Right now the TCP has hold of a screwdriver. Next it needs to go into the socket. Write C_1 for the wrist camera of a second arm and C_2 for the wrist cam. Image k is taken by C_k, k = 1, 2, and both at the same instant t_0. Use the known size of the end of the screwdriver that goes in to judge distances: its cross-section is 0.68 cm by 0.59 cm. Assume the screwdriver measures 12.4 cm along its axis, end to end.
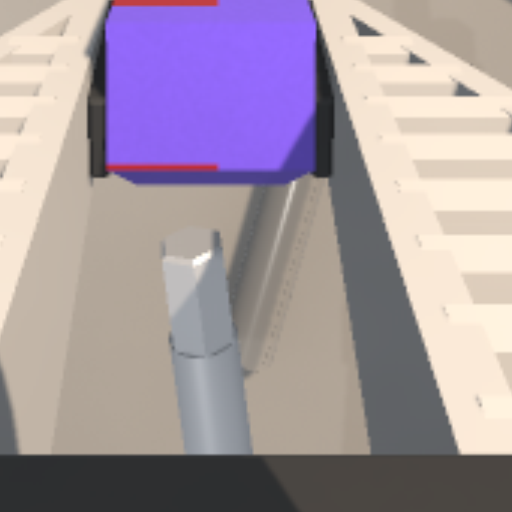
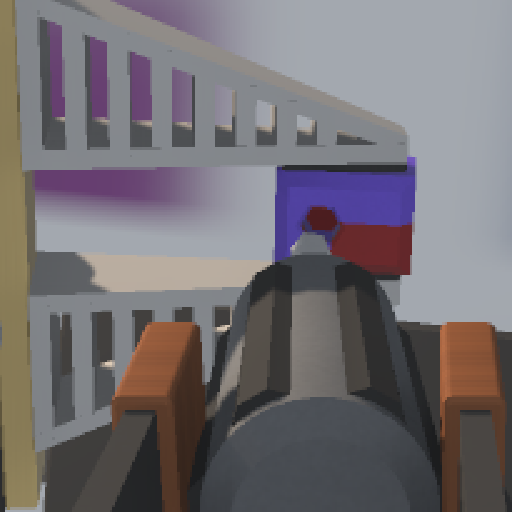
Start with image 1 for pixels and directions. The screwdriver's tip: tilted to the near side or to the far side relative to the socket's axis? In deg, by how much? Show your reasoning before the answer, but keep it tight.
Tip at (190, 242)
20 mm back along its center line: (215, 423)
If it were straight, that would be at (191, 435)
The difference has a component of 9.5 px to the far side
At about 6.94 px/mm, that's 9.5 / 6.94 = 1.4 mm
Its tail end leans asin(1.4 / 20) = 4° that way, so its tip points to the near side
Final answer: Near side, 4 degrees

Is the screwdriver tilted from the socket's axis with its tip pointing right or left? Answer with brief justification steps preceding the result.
Tip at (190, 242)
20 mm back along its center line: (215, 423)
If it were straight, that would be at (191, 435)
The difference has a component of 24.0 px right
At about 9.99 px/mm, that's 24.0 / 9.99 = 2.4 mm
Its tail end leans asin(2.4 / 20) = 7° that way, so its tip points left
Final answer: Left

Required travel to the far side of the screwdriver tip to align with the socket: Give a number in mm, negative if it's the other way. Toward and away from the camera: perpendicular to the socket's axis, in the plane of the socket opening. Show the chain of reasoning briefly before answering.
Image 1: tip at (190, 242), socket at (207, 157)
Image 2: tip at (310, 249), socket at (320, 227)
Let g be the gap along the axis, d the offset away from image 1's camera, and s the offset to the right in image 1
s ≈ -1.6 mm
In image 1 it looks 7.8 mm out along the axis: 0.92 g - 0.4 d = 7.8
In image 2 it looks -0.9 mm across the axis (right is positive): 0.99 d - 0.14 s = -0.9
Solving: g = 8.0 mm, d = -1.1 mm
Final answer: +1.1
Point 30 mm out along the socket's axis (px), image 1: (207, 445)
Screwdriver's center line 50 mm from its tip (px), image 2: (313, 322)
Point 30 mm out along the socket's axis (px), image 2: (309, 284)
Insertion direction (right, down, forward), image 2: [0.00, -0.38, 0.93]
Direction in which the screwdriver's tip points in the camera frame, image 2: [-0.08, -0.27, 0.96]
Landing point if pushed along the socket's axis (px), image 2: (313, 235)
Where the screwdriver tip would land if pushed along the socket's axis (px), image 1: (190, 162)

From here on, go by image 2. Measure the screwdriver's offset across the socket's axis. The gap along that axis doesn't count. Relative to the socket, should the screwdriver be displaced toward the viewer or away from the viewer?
Toward the viewer

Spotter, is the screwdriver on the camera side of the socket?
No
